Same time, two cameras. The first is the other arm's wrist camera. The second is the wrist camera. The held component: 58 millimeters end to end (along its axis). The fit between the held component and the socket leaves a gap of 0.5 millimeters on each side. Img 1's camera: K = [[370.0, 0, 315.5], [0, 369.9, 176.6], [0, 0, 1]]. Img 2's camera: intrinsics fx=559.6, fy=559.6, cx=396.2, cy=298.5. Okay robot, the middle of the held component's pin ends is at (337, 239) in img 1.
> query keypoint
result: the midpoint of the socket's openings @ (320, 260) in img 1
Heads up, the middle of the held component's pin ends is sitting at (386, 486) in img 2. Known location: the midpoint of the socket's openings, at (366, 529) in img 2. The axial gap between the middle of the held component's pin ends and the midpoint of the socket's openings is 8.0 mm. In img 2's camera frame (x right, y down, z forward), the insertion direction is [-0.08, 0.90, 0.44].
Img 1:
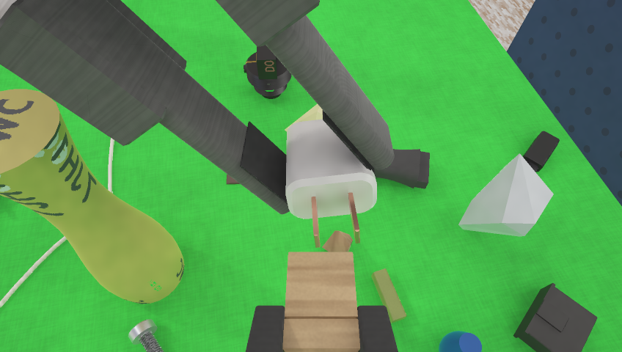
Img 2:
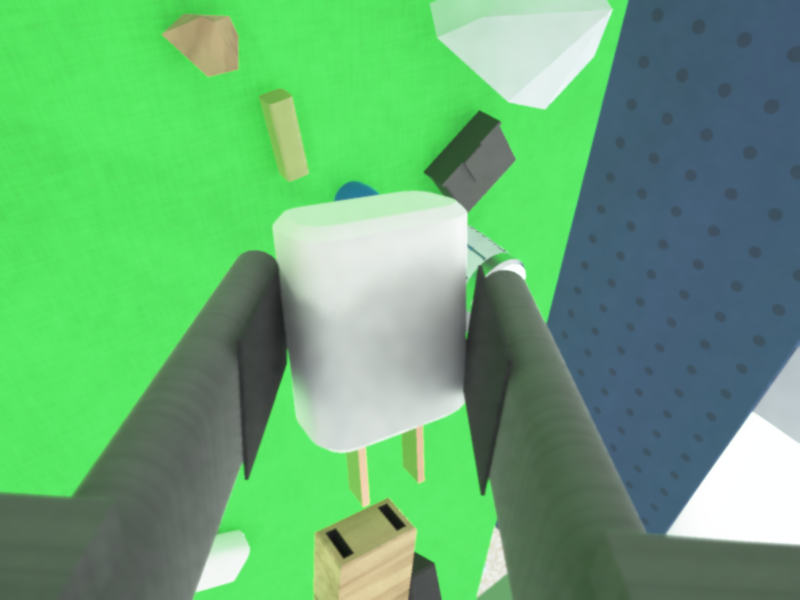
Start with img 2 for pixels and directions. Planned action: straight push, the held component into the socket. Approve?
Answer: Not yet. Swing the held component's rear end 7° right and 4° towards the camera, pivoting on its tip. Roll it 6° counterclockwise, as seen from its rear end. Move the held component 3.5 mm left and 4.3 mm towards the camera. Then slide it straight in.
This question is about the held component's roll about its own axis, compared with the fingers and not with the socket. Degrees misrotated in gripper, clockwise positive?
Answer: -30°
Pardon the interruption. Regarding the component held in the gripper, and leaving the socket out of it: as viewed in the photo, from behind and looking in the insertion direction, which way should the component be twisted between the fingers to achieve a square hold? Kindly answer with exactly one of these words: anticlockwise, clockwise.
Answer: clockwise
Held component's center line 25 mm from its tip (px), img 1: (330, 186)
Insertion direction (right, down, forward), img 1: [0.00, 0.73, -0.68]
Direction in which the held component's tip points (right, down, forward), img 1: [0.05, 0.64, -0.77]
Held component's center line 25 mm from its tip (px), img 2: (380, 379)
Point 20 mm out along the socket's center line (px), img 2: (372, 453)
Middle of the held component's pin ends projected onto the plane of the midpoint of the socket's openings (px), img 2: (384, 514)
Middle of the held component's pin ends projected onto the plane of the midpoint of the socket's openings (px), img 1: (338, 262)
